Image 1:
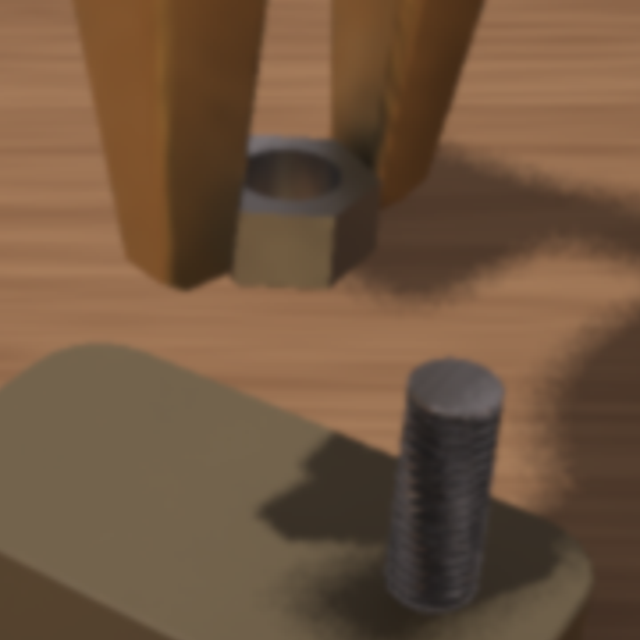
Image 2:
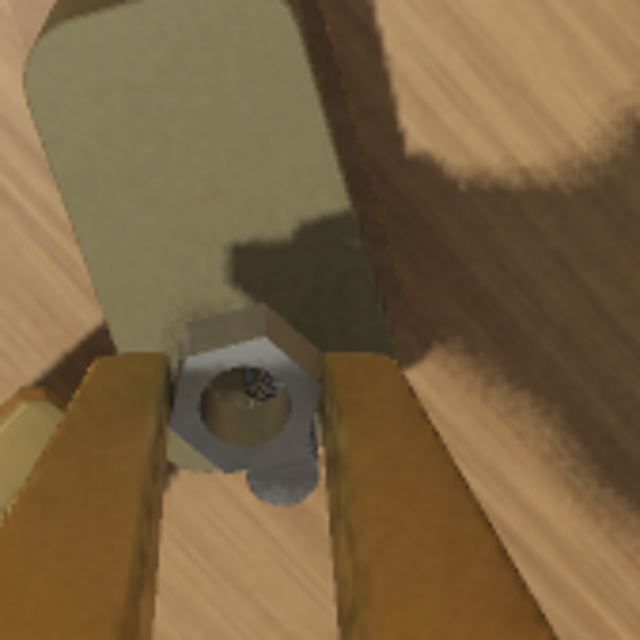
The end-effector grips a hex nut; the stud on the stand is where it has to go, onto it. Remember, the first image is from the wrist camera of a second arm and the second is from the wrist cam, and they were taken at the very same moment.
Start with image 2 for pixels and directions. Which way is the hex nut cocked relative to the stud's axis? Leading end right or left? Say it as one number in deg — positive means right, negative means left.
0

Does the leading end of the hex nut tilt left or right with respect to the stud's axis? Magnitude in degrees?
0°

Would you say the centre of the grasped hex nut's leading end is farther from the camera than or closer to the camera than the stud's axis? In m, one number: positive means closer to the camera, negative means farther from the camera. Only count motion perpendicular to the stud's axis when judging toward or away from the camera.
0.0165

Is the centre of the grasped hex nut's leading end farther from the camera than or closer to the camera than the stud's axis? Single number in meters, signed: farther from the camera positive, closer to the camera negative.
-0.0165
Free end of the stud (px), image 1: (456, 384)
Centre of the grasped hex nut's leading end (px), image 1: (284, 247)
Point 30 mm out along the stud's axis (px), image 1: (500, 31)
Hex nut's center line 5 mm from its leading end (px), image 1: (287, 194)
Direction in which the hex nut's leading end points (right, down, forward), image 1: [-0.05, 0.83, 0.55]
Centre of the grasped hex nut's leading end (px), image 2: (244, 368)
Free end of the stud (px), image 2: (283, 476)
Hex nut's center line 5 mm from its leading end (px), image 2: (245, 396)
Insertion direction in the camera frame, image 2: [-0.01, -0.30, 0.95]
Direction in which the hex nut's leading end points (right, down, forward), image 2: [-0.01, -0.30, 0.95]
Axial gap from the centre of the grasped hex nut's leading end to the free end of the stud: 0.0061 m
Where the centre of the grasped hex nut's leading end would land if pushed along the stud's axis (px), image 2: (244, 336)
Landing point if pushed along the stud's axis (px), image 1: (281, 310)

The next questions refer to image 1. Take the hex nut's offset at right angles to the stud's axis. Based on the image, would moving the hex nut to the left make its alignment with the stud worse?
Yes

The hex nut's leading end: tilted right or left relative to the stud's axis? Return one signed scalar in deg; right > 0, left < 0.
0

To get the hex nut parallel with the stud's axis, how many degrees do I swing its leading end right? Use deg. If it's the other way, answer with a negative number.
0
